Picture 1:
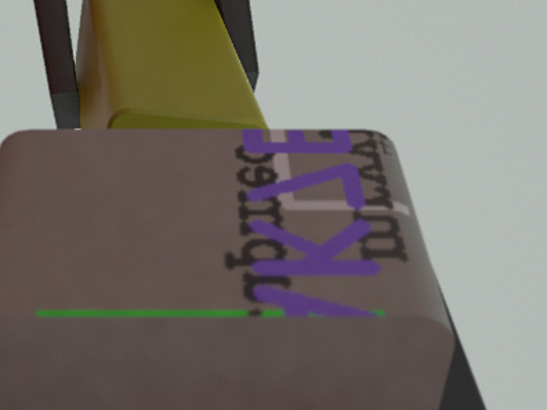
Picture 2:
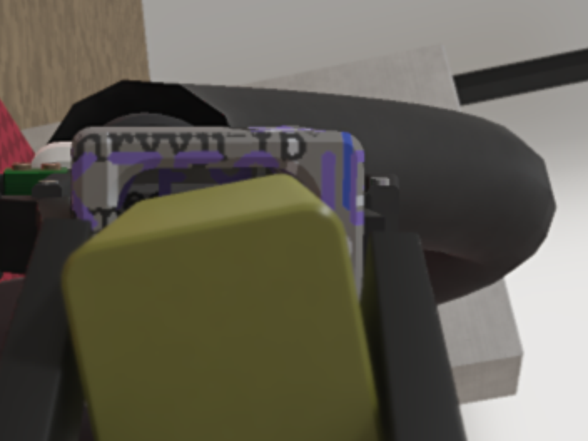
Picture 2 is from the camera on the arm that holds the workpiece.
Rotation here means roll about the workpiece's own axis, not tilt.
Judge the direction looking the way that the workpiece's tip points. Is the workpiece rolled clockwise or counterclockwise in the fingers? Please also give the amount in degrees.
counterclockwise, 13°

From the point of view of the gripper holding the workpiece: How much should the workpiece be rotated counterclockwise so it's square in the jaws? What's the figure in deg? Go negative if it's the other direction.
-13
